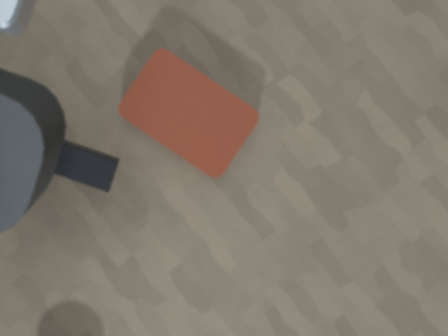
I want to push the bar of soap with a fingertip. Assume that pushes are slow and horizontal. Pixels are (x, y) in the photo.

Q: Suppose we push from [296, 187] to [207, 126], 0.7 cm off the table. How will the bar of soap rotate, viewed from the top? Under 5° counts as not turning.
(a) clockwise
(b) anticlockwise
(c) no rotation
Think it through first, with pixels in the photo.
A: In the photo, it goes mostly left.
The center of mass is at [188, 113].
The push's line passes through the center of mass.
Pushing left, through the center of mass, slides it with almost no turn.
Answer: c
